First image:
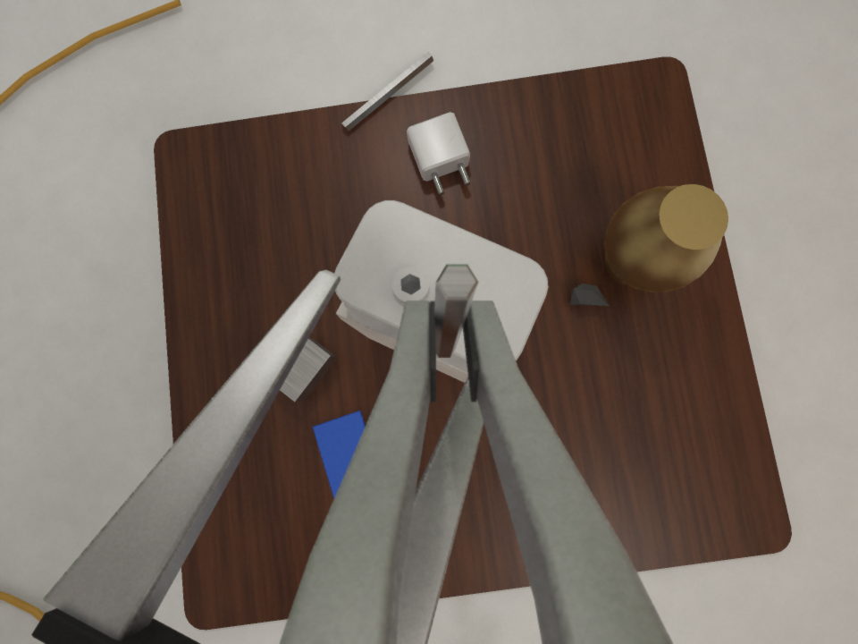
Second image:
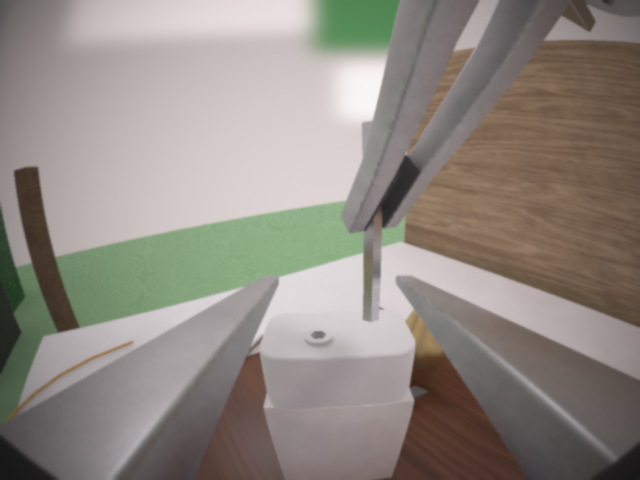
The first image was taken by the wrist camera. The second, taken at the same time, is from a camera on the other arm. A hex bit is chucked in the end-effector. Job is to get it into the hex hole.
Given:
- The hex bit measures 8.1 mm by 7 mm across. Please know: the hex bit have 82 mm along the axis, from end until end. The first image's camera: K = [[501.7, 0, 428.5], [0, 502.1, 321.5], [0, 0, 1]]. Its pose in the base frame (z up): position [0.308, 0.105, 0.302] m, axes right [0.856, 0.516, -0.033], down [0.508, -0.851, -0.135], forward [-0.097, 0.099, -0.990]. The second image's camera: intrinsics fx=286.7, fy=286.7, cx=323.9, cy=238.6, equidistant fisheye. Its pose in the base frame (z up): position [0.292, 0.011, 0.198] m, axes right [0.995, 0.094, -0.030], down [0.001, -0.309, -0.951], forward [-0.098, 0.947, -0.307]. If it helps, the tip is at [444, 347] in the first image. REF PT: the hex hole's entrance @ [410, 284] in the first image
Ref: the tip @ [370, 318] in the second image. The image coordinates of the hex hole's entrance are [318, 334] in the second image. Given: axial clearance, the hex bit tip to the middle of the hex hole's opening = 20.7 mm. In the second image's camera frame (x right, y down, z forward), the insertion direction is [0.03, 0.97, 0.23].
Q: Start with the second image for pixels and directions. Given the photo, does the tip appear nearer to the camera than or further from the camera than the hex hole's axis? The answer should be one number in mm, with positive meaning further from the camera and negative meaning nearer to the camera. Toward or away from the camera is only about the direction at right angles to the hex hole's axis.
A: -19.3
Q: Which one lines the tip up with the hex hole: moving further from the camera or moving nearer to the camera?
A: further
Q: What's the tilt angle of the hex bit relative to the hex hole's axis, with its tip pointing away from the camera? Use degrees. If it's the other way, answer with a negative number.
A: 0
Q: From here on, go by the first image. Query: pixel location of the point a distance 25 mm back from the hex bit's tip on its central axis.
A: [446, 335]
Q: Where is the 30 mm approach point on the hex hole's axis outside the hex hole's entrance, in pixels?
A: [407, 259]
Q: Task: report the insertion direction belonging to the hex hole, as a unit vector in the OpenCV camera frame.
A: [0.00, 0.20, 0.98]
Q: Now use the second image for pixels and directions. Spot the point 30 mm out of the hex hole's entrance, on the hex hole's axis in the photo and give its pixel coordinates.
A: [316, 283]
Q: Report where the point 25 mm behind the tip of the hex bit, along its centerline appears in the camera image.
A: [371, 264]
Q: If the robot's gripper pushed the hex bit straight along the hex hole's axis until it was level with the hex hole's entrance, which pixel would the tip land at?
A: [368, 355]
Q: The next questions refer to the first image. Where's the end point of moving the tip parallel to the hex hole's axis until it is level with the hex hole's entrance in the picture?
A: [442, 356]
